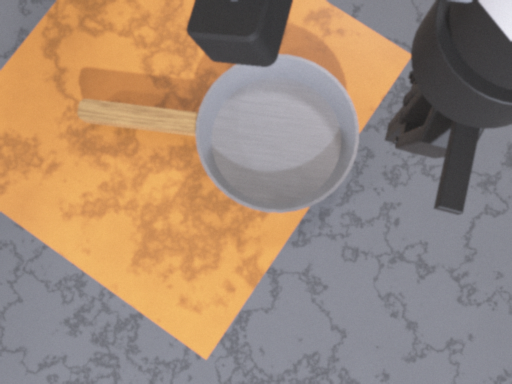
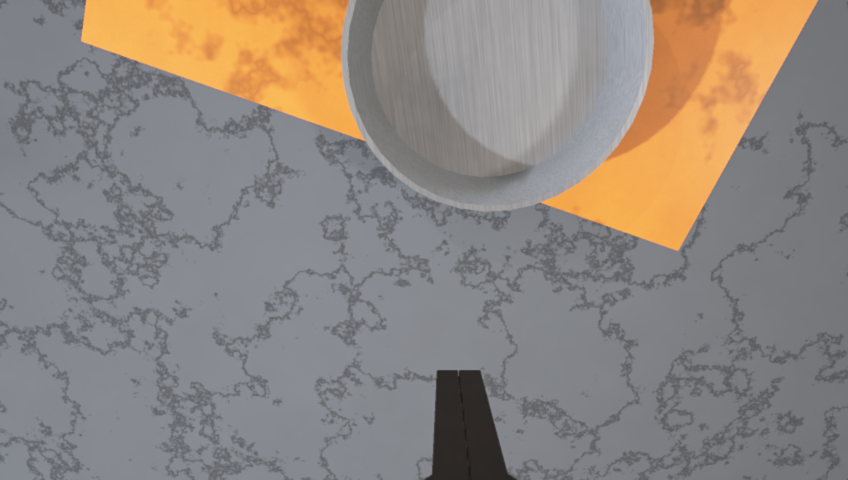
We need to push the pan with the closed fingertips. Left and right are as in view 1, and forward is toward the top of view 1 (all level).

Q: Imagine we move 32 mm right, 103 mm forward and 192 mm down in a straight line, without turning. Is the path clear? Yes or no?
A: Yes
